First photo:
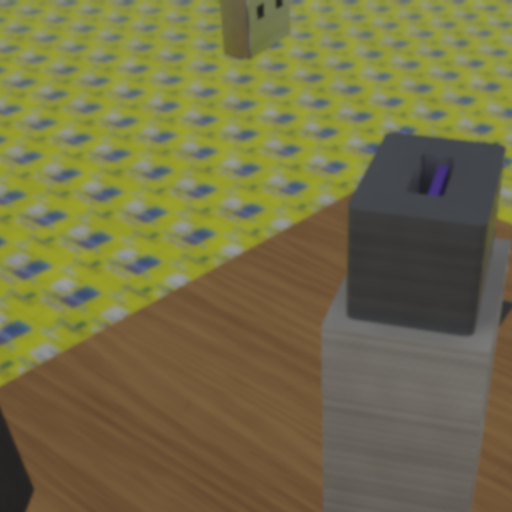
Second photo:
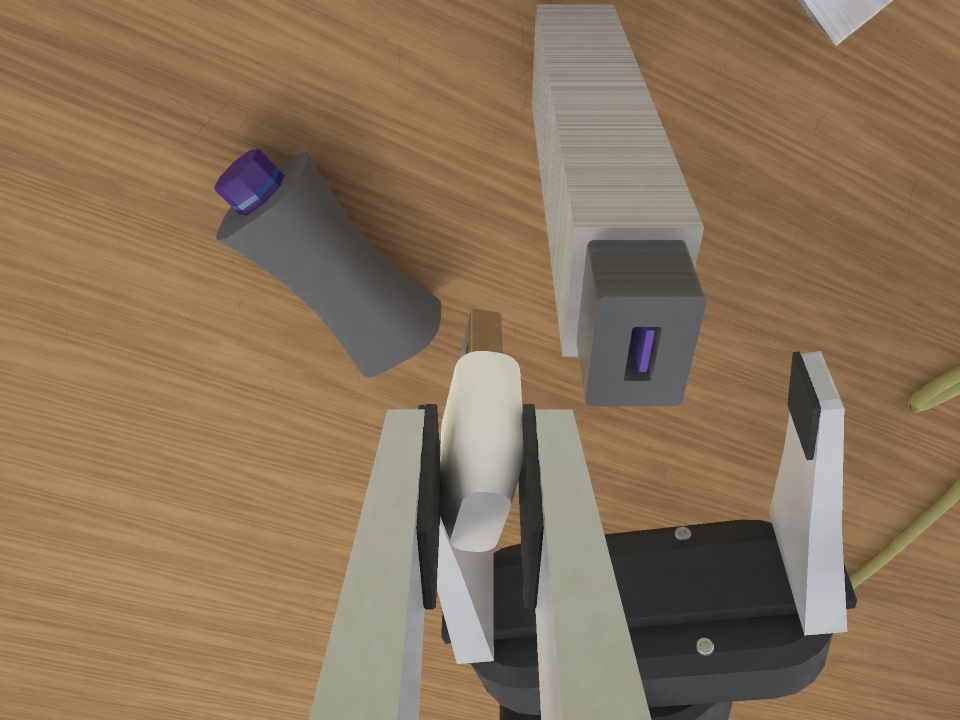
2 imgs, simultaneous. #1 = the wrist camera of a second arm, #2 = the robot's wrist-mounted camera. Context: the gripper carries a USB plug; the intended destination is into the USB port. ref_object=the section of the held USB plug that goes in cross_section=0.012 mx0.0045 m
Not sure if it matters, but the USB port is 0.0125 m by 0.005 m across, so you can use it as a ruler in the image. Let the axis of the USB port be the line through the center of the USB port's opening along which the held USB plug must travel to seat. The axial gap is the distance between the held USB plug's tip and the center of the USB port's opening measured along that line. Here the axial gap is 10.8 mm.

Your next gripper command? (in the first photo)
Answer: Tilt the USB plug's rear end 2 degrees away from the viewer, pivoting on its tip. Roll it 11 degrees anticlockwise, as seen from its rear end. Shift the USB plug 24 mm to the right and 19 mm toward the viewer. Then guide it straight in.

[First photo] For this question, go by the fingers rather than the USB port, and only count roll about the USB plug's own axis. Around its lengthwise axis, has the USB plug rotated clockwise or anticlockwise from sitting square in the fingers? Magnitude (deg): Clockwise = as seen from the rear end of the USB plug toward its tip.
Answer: clockwise, 11 degrees
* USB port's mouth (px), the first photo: (432, 174)
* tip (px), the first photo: (258, 44)
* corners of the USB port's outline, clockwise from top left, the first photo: (422, 153), (457, 157), (443, 196), (405, 192)
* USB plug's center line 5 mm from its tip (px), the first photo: (256, 8)
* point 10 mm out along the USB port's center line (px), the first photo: (437, 101)
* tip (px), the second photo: (478, 339)
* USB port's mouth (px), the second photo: (642, 354)
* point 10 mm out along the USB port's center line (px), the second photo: (652, 395)
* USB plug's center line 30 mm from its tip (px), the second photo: (479, 503)
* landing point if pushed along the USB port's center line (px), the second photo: (478, 296)
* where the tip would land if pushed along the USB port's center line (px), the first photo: (262, 116)

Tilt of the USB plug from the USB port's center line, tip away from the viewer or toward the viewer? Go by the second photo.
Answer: toward

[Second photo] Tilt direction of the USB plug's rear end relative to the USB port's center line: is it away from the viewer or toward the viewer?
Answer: away
